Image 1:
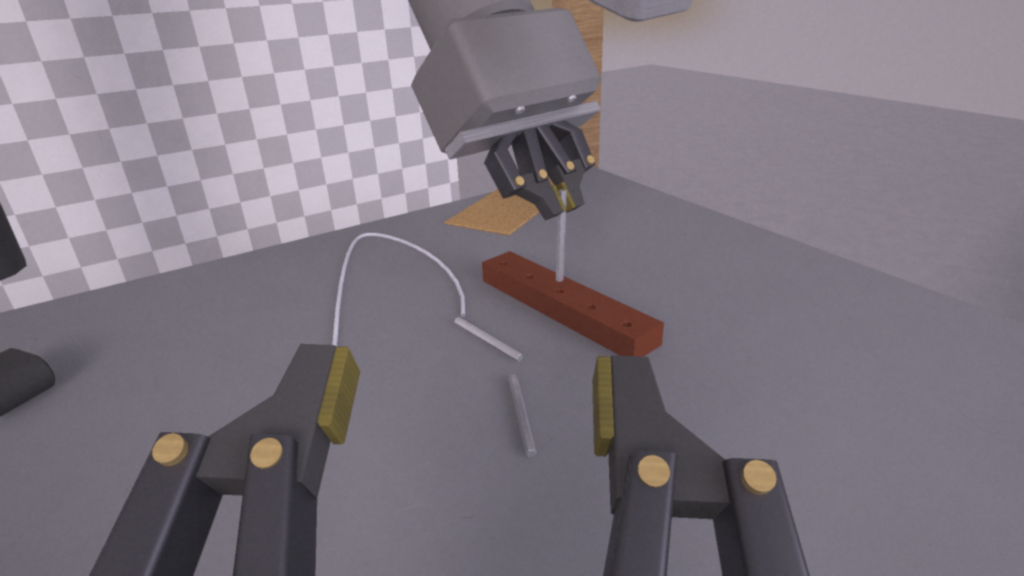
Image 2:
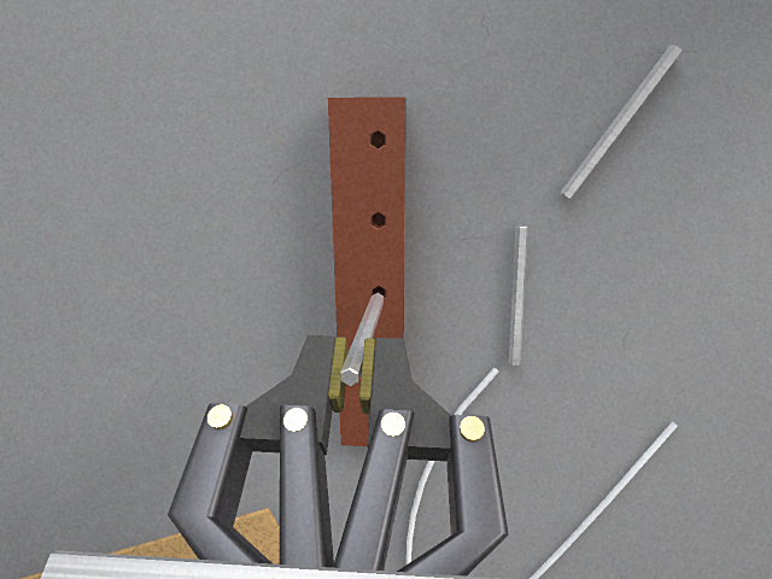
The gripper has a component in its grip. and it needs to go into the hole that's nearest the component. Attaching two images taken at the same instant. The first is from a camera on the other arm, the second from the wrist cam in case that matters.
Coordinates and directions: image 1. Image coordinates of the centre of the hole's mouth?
[559, 290]
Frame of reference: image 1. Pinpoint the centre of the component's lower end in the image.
[559, 280]
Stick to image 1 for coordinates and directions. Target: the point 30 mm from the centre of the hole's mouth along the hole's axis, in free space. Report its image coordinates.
[559, 241]
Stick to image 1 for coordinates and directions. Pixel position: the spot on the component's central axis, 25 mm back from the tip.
[561, 237]
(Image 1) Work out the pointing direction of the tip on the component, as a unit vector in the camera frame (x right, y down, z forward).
[0.00, 0.89, 0.45]
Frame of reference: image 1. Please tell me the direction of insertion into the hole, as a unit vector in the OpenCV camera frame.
[0.04, 0.88, 0.48]
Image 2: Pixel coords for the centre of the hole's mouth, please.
[378, 293]
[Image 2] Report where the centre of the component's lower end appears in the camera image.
[377, 299]
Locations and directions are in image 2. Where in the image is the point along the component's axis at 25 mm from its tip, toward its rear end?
[366, 329]
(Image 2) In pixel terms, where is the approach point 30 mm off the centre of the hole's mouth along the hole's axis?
[370, 328]
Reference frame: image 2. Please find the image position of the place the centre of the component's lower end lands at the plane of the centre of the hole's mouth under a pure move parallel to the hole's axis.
[379, 292]
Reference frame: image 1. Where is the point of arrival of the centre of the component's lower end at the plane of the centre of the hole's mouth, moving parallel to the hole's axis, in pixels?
[559, 291]
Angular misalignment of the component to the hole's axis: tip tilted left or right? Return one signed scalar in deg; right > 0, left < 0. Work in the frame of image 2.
+2
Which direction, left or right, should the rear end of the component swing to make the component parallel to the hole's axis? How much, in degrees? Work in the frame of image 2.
2 deg right
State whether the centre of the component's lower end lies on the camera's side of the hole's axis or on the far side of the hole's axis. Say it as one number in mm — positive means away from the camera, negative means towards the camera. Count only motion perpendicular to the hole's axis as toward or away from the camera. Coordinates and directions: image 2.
-0.6
